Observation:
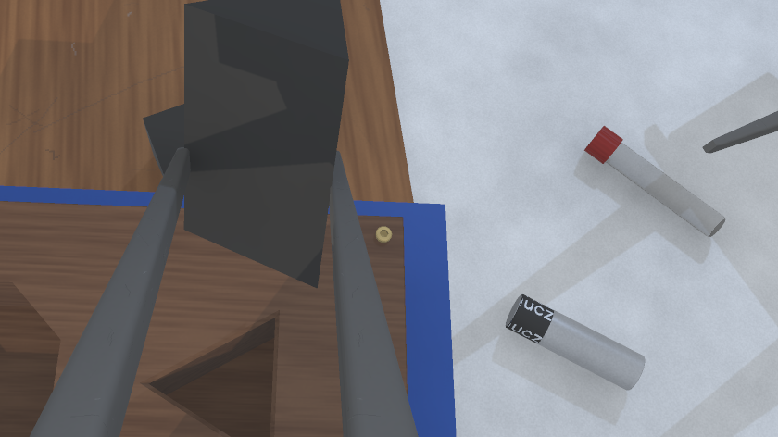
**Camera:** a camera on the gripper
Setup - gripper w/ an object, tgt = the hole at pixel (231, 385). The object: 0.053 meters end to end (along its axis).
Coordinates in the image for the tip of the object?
[271, 233]
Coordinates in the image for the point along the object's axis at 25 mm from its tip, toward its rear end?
[279, 140]
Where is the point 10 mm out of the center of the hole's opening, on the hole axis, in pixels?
[229, 377]
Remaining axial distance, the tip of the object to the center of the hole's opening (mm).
Unclear from nearly end-on: probably 29 to 50 mm. A look from the side would help.
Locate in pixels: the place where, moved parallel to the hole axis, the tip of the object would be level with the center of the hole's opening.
[270, 275]
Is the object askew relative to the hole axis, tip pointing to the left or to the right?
Left
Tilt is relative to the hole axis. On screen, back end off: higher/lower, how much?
Higher, 29°
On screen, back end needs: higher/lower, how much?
Lower, 29°
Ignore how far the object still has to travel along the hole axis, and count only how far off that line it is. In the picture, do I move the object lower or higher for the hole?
Move it lower in the picture.
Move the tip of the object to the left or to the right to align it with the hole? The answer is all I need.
Left
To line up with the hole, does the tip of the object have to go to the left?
Yes
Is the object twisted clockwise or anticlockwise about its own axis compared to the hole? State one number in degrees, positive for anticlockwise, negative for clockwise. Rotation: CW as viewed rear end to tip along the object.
1
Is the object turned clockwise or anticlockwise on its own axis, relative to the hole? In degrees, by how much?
Anticlockwise, 1°
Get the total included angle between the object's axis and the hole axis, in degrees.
29°
